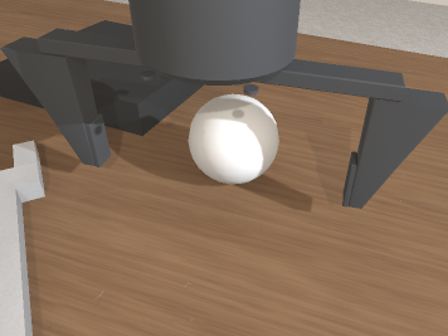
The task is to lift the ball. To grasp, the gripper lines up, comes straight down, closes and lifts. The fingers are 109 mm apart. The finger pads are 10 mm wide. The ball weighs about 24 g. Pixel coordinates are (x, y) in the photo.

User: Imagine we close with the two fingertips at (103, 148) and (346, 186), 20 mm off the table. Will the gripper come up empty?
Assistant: Yes
